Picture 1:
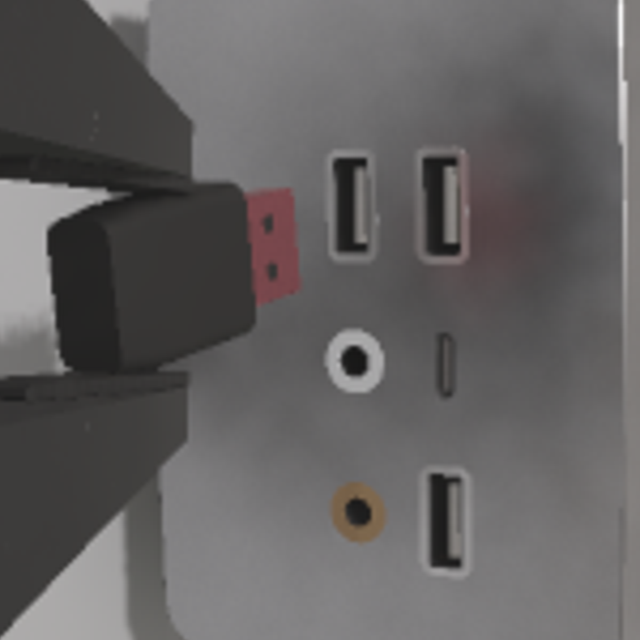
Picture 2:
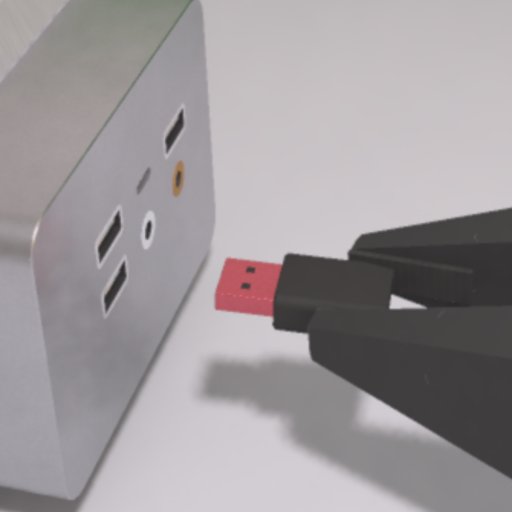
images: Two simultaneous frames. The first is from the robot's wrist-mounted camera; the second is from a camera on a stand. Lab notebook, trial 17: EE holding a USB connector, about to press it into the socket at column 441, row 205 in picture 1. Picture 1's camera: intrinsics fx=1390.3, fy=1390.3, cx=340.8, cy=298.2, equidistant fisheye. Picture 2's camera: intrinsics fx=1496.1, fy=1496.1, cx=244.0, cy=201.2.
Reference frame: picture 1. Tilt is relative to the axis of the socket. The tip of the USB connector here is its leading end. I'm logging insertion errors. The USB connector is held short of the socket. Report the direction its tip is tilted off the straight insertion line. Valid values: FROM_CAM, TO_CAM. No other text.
TO_CAM

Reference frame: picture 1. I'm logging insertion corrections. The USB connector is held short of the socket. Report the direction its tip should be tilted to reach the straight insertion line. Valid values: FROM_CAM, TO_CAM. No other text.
FROM_CAM

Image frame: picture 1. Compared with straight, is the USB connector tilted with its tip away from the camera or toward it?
It's tilted with its tip toward the camera.

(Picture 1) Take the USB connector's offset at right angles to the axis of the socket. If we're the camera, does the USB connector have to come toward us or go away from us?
toward us

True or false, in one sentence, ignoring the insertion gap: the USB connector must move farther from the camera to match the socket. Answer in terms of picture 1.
False, it must not move farther from the camera.

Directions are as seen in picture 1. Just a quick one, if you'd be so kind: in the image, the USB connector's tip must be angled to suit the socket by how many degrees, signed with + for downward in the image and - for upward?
+6°

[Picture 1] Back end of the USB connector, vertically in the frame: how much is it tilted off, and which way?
6°, down

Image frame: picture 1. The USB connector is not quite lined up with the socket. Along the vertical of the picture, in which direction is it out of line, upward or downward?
Downward

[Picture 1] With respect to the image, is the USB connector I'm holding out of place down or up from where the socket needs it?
down
